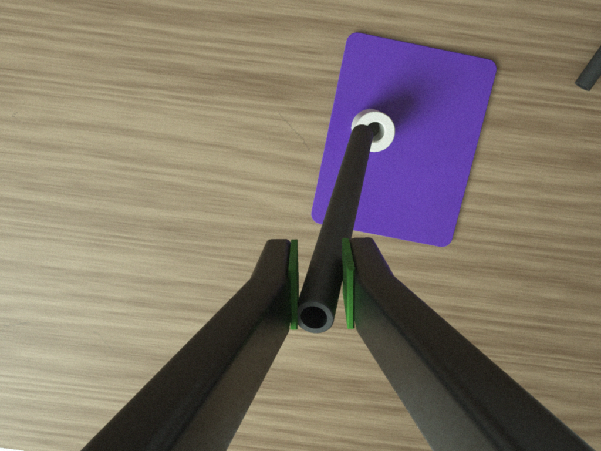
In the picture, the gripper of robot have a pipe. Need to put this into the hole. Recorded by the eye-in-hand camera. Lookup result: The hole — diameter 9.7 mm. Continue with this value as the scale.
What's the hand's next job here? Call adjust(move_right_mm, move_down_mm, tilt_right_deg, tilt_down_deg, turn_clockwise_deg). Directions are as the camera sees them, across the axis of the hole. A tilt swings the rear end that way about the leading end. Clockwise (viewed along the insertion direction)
adjust(12.3, 3.9, 10, -13, 0)
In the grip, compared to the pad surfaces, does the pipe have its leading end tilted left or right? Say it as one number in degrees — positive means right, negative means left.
10
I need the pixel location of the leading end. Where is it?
(362, 135)
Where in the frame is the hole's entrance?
(375, 131)
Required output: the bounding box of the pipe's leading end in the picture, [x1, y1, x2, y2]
[351, 124, 373, 145]
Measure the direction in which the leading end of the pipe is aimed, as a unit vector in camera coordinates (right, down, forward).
[0.17, -0.45, 0.88]
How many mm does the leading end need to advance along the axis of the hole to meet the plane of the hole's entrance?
Hard to tell from nearly end-on: probably 40 to 72 mm. A look from the side would help.
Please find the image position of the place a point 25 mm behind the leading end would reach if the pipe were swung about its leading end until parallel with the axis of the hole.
(368, 141)
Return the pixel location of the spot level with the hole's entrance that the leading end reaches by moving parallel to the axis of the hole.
(350, 123)
